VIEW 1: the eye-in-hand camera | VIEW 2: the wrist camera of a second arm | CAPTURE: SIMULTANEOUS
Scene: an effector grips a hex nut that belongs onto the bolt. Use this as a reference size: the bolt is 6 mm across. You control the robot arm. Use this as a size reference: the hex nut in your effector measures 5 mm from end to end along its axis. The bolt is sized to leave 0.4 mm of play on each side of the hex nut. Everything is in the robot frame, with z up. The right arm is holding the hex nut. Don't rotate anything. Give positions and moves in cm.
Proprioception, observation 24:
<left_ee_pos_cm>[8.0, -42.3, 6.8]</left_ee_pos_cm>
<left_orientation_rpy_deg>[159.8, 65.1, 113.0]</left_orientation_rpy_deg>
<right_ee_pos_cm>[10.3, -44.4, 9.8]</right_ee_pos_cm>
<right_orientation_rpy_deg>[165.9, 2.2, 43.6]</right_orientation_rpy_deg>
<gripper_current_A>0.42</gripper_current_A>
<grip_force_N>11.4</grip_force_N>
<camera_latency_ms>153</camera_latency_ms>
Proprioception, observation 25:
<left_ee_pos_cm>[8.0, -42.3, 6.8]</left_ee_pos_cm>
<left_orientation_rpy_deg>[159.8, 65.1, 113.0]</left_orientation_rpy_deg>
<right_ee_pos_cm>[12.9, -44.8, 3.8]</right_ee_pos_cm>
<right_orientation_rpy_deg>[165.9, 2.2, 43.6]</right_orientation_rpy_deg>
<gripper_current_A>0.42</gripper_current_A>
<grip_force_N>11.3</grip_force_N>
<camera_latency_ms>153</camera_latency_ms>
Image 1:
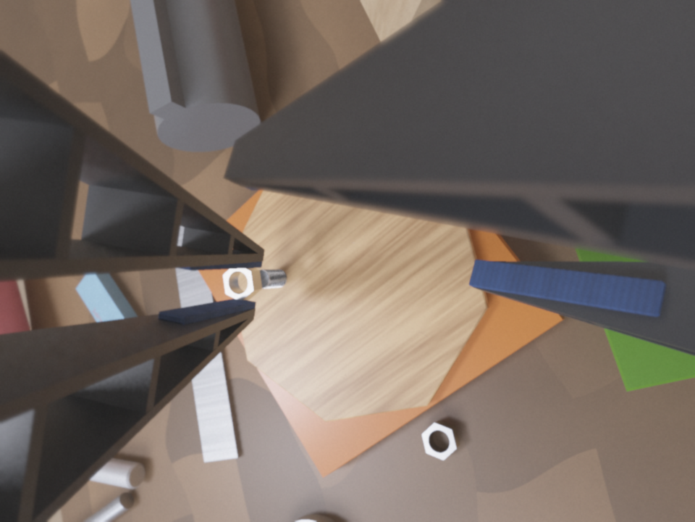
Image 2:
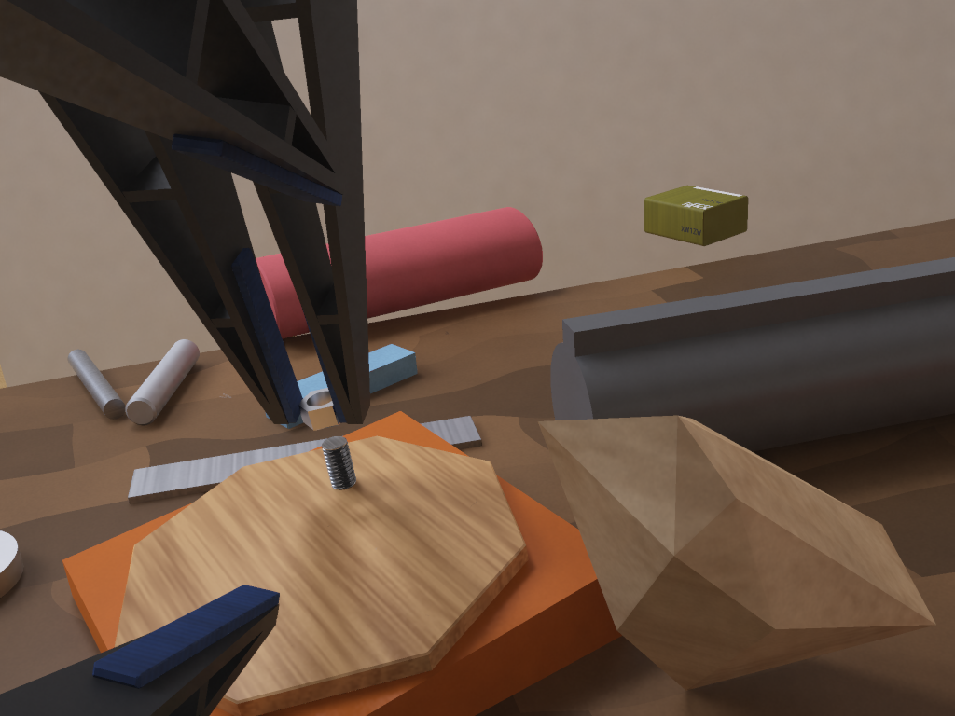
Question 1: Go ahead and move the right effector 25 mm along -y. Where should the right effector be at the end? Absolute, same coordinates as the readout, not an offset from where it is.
[12.9, -47.3, 3.8]
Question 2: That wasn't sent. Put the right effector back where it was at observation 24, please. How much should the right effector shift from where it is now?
[-2.6, 0.4, 6.0]
